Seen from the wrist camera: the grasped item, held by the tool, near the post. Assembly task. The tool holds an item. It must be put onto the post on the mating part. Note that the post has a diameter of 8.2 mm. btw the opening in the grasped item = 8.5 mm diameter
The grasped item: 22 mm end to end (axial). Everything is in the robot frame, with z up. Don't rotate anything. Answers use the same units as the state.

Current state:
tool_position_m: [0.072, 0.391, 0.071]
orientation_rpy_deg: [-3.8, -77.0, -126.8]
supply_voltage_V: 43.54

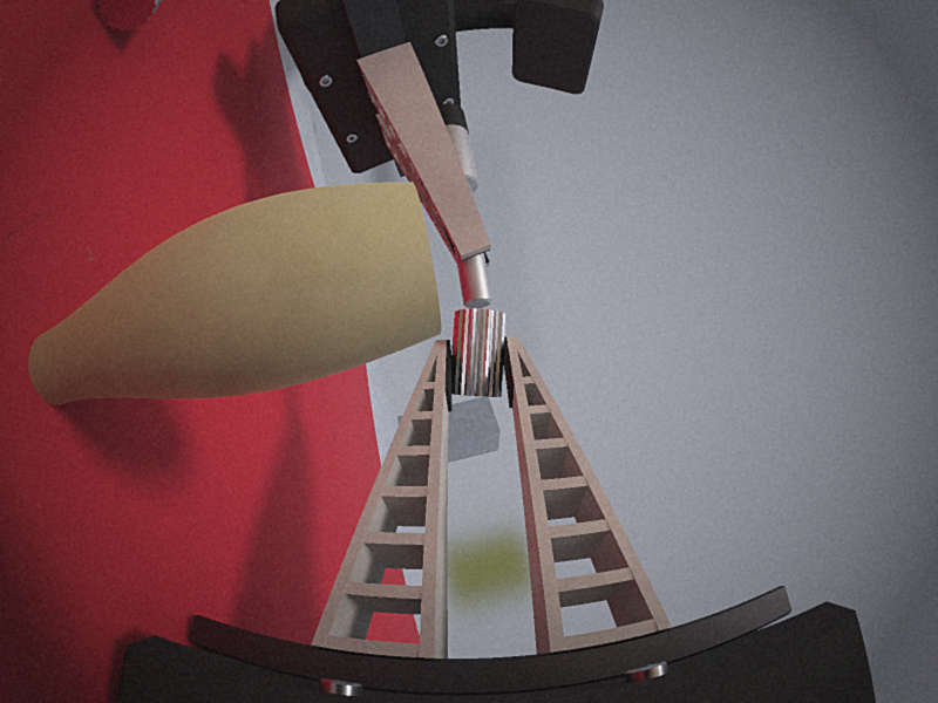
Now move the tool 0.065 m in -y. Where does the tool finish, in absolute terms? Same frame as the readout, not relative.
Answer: [0.072, 0.326, 0.071]
